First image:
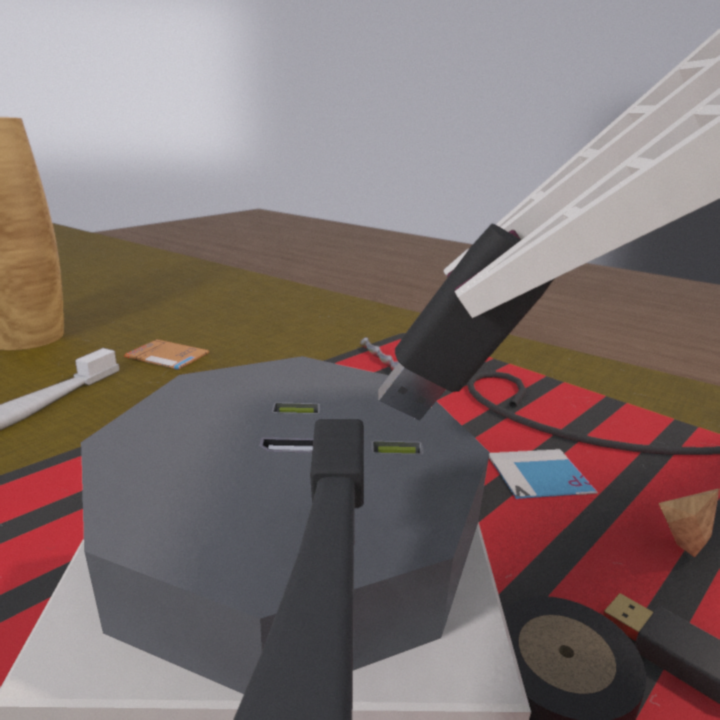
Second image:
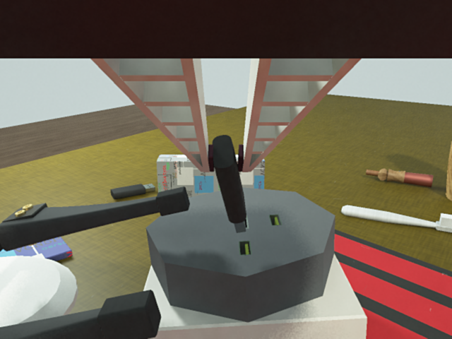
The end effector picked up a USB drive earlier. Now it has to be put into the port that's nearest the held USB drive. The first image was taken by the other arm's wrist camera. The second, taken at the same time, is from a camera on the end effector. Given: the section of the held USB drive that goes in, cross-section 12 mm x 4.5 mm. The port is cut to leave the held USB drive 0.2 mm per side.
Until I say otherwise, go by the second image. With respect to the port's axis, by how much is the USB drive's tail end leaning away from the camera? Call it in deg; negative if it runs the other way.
-29

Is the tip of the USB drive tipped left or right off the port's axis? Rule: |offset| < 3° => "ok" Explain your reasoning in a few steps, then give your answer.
Tip at (240, 221)
30 mm back along its center line: (230, 180)
If it were straight, that would be at (236, 160)
The difference has a component of 7.0 px left
At about 2.34 px/mm, that's 7.0 / 2.34 = 3.0 mm
Its tail end leans asin(3.0 / 30) = 6° that way, so its tip points right
Final answer: Right

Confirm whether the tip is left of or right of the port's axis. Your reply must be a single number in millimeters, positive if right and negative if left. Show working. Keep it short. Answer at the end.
Tip at (240, 221), port at (245, 247)
Gap along the axis ≈ 13.5 mm
Pushed straight in, it lands at (241, 247)
Its miss has a component of 3.4 px left
Scale that way ≈ 2.09 px/mm
Offset = 3.4 / 2.09 = 1.6 mm
Final answer: -1.6

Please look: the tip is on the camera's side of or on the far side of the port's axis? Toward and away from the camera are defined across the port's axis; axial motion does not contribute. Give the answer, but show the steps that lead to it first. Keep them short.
The second image: tip at (240, 221), port at (245, 247)
The first image: tip at (398, 405), port at (397, 447)
Let g be the gap along the axis, d the offset away from the second image's camera, and s the offset to the right in the second image
s ≈ -1.6 mm
In the second image it looks 12.0 mm out along the axis: 0.86 g + 0.5 d = 12.0
In the first image it looks -0.5 mm across the axis (right is positive): -1.0 d - 0.1 s = -0.5
Solving: g = 13.6 mm, d = 0.7 mm
Final answer: Far side

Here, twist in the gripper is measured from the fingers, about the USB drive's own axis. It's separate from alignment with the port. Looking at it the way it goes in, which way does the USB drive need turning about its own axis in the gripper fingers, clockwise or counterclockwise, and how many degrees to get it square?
4° clockwise

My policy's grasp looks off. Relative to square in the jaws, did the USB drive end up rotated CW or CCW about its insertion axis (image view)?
CCW
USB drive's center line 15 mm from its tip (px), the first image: (434, 361)
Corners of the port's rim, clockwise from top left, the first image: (372, 441), (420, 442), (422, 453), (373, 452)
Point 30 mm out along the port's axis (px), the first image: (406, 341)
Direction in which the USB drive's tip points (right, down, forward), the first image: [-0.51, 0.71, 0.48]
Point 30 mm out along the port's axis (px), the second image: (241, 189)
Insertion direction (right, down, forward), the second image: [0.07, 0.94, 0.33]
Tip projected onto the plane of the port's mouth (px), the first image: (395, 451)

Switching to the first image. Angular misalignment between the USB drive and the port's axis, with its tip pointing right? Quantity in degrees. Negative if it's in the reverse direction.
-29
